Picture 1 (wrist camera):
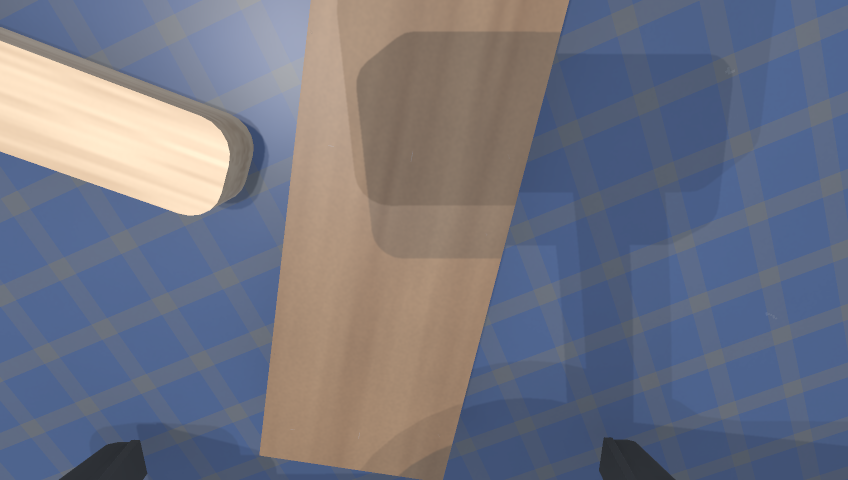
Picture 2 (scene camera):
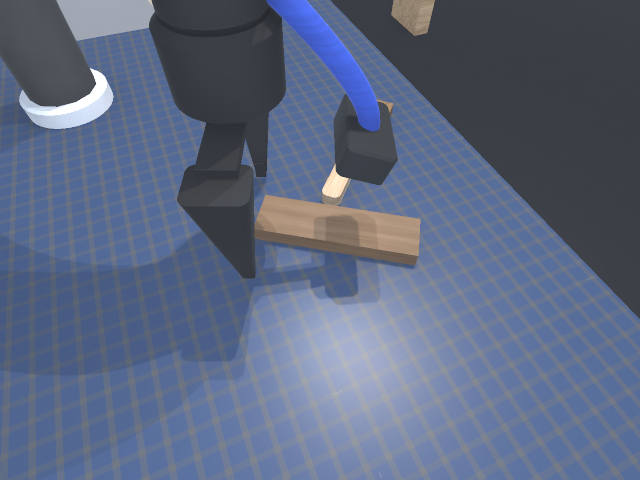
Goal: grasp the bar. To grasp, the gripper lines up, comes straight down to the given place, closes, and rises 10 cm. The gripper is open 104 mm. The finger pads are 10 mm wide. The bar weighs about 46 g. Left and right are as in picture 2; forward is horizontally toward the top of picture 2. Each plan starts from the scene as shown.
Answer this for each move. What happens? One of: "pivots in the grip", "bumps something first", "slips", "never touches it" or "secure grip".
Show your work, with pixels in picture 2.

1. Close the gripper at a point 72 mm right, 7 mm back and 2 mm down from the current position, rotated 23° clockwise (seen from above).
Open fingertips: (313, 276) and (358, 188)
Their height above the table: 4 mm
Way in: clear.
The fingers overlap it by 10 mm from their tips.
Width at the pads: 41 mm
Once gripped, the pads press on it about 10° from head-on.
Weight: about 46 g
Center of mass: (337, 228), 0 mm horizontally from the middle of where it's gripped
The pads can hold that.
Answer: secure grip

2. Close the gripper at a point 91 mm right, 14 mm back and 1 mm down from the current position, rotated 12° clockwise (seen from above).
Open fingertips: (350, 287) and (368, 190)
Their height above the table: 6 mm
Way in: clear.
The fingers overlap it by 8 mm from their tips.
Width at the pads: 38 mm
Once gripped, the pads press on it head-on.
Weight: about 46 g
Center of mass: (337, 228), 20 mm horizontally from the middle of where it's gripped
The pads can hold that.
Answer: secure grip

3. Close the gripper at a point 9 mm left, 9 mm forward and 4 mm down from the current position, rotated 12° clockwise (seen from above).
Open fingertips: (227, 263) and (263, 174)
Their height above the table: 3 mm
Way in: clear.
Between the pads: nothing. They close 8 mm to the side of it.
Answer: never touches it
